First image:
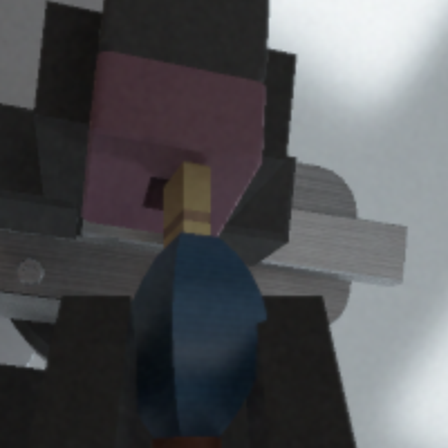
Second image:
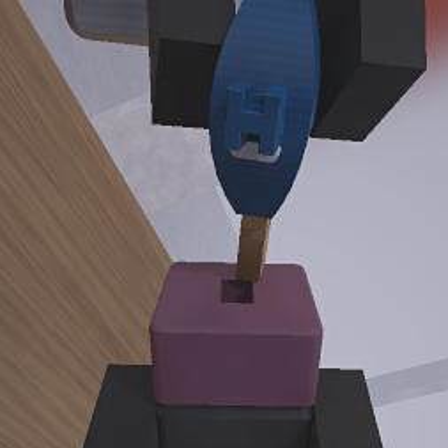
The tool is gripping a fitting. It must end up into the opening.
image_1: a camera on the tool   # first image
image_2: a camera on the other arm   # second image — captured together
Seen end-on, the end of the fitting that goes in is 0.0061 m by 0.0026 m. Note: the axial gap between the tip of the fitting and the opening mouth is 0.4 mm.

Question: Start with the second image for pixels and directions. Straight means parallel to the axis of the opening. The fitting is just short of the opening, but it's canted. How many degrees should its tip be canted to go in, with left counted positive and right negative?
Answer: -5°

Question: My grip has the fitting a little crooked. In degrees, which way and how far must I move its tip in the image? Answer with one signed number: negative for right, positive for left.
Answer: -5°

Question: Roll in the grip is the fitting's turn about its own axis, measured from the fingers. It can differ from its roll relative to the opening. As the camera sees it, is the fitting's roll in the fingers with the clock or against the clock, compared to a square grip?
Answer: with the clock

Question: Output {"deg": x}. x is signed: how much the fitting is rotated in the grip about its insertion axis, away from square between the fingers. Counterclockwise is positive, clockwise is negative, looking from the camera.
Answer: {"deg": -20}

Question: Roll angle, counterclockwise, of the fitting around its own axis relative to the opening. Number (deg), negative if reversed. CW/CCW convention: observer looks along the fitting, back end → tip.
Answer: -9

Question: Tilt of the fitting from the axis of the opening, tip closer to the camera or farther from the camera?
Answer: farther

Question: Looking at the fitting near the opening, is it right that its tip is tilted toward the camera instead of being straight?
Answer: No

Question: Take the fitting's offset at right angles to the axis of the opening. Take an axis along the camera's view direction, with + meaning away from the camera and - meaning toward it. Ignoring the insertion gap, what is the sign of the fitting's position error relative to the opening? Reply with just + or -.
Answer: +
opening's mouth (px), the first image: [162, 195]
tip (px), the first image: [186, 176]
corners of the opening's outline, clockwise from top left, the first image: [150, 176], [185, 182], [173, 212], [141, 207]
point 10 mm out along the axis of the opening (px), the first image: [154, 285]
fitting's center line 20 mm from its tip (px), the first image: [185, 378]
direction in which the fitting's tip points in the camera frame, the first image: [0.00, -0.99, 0.12]
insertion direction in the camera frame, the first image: [0.07, -0.98, 0.20]
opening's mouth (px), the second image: [237, 290]
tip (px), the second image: [250, 271]
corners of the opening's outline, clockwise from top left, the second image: [221, 279], [252, 279], [254, 303], [219, 302]
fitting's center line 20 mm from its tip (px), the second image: [276, 59]
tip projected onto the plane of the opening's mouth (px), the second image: [250, 274]
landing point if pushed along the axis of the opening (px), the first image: [186, 172]

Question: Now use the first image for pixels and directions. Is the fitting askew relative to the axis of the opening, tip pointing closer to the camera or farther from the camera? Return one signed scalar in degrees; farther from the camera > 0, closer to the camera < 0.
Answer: -4
